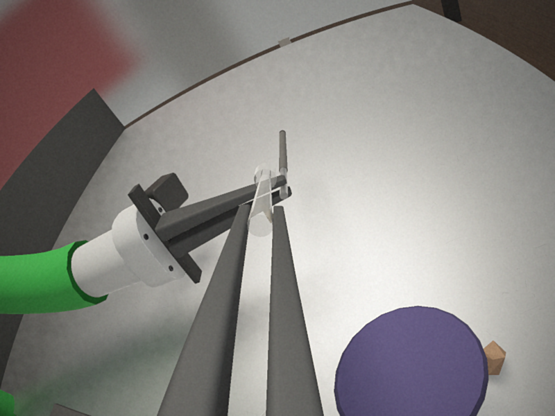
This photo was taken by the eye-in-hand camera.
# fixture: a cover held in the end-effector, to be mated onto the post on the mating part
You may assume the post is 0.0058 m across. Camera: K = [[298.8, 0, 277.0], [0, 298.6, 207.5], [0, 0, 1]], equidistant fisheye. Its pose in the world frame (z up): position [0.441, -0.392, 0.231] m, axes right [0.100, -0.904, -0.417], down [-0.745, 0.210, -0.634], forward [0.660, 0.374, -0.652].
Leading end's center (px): (266, 172)
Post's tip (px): (283, 195)
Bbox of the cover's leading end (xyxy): [255, 162, 276, 182]
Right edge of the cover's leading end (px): (276, 173)
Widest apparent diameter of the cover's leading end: 22 px
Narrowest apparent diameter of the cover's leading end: 20 px
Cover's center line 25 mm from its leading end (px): (264, 189)
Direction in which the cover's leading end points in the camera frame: [0.01, -0.48, 0.88]
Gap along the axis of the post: 10.9 mm
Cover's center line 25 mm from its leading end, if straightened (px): (264, 191)
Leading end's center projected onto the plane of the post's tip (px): (266, 165)

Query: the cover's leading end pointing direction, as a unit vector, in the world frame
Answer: [0.94, 0.22, -0.27]

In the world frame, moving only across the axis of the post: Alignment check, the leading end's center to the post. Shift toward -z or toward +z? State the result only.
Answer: -z

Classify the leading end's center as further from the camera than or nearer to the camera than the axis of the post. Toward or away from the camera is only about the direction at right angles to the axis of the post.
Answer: Nearer

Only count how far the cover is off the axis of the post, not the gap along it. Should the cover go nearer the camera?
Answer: No

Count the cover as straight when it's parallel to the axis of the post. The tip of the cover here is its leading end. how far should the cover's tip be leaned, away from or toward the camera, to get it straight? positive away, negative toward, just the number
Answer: -3°

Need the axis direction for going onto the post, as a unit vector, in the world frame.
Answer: [0.95, 0.20, -0.23]
